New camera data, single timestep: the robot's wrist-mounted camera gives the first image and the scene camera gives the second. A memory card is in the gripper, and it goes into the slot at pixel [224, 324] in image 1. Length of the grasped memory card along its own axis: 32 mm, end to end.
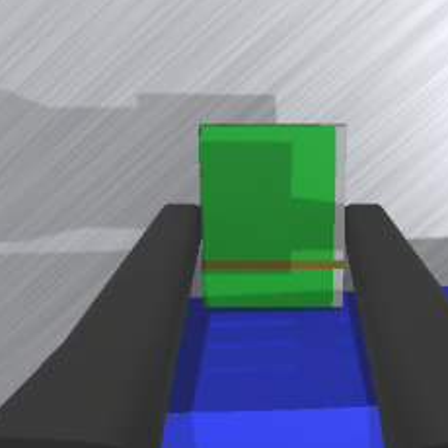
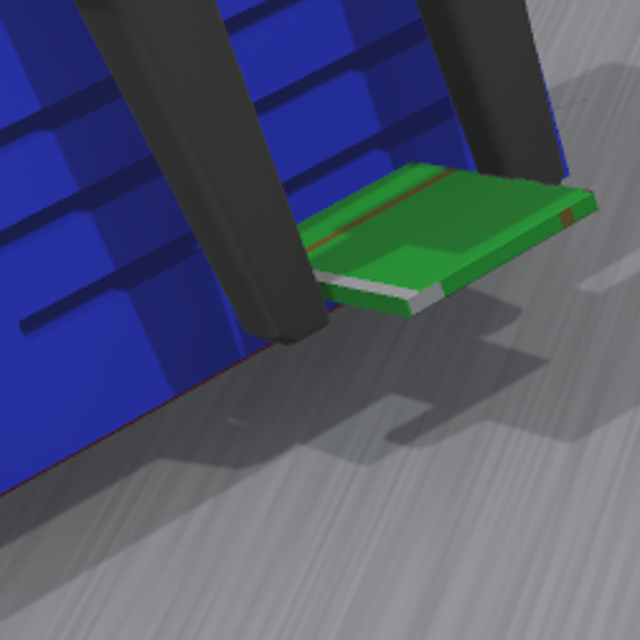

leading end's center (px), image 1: (272, 305)
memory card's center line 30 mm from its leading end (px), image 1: (272, 136)
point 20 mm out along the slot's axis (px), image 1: (216, 211)
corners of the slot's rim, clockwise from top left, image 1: (155, 323), (296, 319), (296, 324), (153, 328)
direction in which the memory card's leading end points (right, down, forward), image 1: [0.00, 0.96, 0.27]
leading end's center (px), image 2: (323, 220)
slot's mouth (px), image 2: (363, 152)
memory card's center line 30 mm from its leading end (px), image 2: (492, 251)
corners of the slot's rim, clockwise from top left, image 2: (268, 189), (448, 95), (454, 116), (275, 211)
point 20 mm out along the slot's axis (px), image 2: (486, 178)
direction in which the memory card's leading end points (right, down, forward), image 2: [-0.71, -0.11, 0.69]
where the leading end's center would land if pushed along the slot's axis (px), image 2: (312, 217)
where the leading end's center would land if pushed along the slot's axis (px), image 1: (273, 314)
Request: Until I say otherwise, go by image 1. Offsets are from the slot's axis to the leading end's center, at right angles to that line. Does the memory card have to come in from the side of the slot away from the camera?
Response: Yes
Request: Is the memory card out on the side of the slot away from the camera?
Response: Yes
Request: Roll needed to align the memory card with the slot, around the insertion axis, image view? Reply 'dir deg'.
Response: cw 2
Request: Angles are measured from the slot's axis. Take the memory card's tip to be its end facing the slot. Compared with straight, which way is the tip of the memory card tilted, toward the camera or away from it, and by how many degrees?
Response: Away from the camera, 4°
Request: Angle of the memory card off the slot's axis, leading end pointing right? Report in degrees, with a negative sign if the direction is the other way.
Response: -3
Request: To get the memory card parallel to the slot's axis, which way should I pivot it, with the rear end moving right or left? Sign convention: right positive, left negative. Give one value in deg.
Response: -3
